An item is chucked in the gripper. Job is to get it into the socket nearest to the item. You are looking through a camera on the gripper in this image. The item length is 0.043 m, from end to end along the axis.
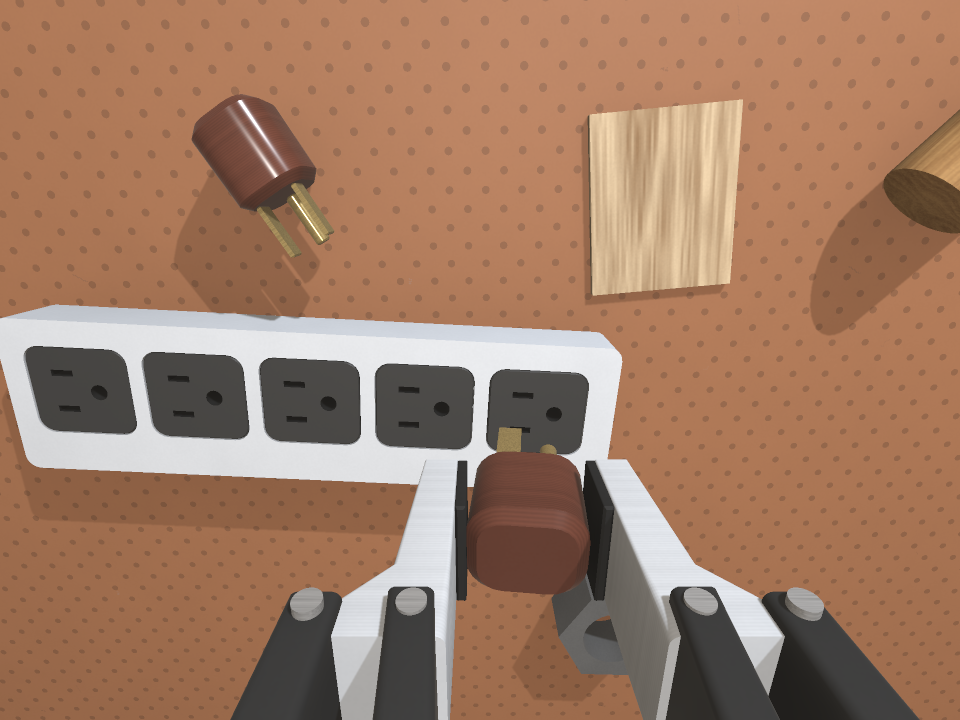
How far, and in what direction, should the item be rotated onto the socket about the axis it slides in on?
3 degrees clockwise
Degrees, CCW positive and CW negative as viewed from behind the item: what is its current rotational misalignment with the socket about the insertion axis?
3°
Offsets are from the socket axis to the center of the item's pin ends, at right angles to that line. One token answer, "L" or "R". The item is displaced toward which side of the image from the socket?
L
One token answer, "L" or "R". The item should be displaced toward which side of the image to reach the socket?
R
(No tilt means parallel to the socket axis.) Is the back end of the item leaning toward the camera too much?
No
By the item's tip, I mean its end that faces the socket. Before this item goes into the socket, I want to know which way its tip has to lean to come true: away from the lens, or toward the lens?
Away from the lens
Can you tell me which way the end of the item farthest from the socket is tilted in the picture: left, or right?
Left
